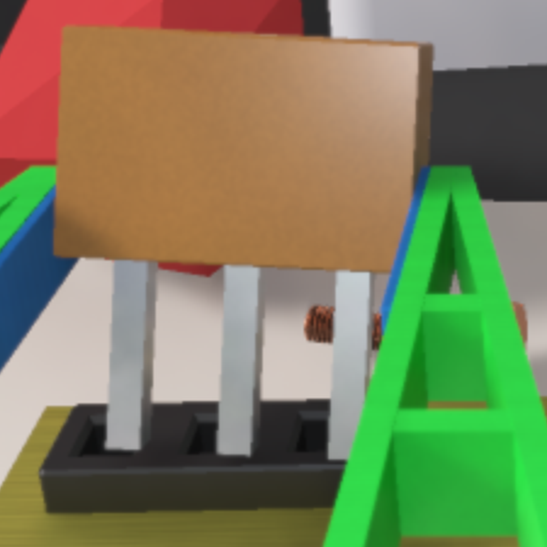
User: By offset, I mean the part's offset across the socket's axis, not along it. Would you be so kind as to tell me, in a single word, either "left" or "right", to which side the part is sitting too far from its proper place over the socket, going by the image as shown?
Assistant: right
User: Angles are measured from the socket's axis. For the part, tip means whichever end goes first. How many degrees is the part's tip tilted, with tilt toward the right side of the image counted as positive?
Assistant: -9.6°
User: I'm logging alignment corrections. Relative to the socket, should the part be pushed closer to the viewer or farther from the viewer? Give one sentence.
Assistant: It should be pushed farther from the viewer.
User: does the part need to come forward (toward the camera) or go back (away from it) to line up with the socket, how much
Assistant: back, 6 mm
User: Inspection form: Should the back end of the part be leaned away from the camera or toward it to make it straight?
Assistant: The back end should be leaned 19.1° toward the camera.
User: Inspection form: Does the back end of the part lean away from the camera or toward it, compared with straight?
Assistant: The back end leans 19.1° away from the camera.
